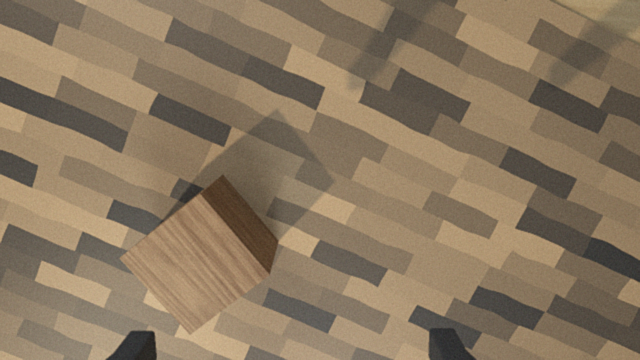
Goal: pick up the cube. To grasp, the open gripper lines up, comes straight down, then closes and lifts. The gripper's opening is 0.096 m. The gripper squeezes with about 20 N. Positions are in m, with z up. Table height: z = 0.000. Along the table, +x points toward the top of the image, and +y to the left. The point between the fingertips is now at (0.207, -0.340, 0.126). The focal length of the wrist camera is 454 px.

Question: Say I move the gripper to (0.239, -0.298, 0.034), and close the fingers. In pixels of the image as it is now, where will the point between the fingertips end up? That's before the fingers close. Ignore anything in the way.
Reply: (223, 196)

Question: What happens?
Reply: It slips out as the fingers close.

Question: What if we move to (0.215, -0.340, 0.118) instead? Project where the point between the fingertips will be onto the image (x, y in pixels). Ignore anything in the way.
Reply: (293, 311)

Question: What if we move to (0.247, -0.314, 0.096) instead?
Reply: (232, 211)

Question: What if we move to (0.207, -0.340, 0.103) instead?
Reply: (295, 313)

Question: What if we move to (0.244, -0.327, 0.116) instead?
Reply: (256, 233)
